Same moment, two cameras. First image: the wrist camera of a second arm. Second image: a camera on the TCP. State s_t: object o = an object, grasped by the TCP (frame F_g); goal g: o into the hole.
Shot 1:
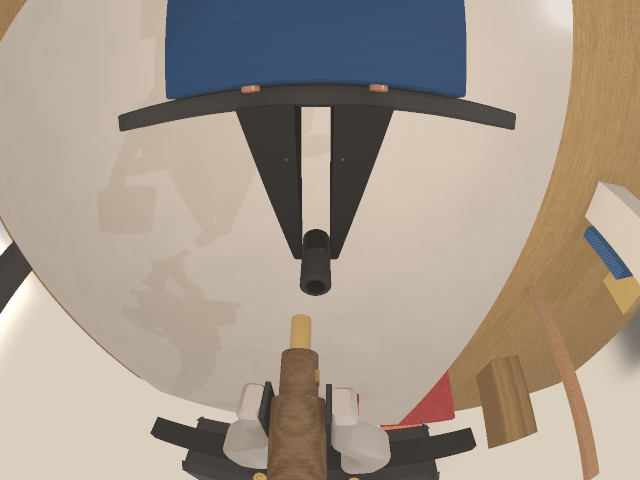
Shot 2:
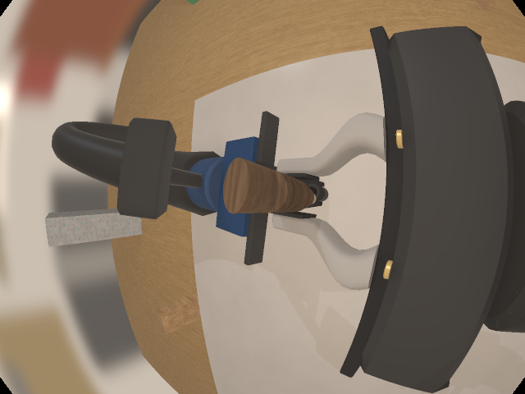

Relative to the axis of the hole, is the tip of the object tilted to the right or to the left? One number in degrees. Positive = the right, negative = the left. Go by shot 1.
0
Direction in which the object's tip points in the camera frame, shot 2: [0.50, 0.06, 0.87]
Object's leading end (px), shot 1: (301, 319)
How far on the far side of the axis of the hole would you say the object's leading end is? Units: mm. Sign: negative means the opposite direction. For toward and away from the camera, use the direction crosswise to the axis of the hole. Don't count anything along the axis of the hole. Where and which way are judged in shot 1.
3.5
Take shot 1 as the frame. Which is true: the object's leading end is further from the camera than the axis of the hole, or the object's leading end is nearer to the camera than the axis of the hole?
Further
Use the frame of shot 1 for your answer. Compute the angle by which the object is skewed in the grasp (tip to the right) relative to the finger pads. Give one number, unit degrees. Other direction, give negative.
-2
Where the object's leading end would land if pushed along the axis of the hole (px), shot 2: (316, 199)
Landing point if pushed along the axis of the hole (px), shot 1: (302, 293)
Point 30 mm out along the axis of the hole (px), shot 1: (314, 376)
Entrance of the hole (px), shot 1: (315, 286)
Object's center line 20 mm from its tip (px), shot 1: (299, 381)
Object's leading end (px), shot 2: (310, 198)
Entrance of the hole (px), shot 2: (311, 191)
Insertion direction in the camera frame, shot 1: [0.00, -0.64, 0.77]
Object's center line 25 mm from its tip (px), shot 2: (295, 195)
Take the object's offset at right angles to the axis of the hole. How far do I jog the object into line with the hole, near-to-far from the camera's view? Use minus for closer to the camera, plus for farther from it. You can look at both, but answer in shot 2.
+3.6 mm
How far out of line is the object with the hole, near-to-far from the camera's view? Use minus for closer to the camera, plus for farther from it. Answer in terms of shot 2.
-3.6 mm
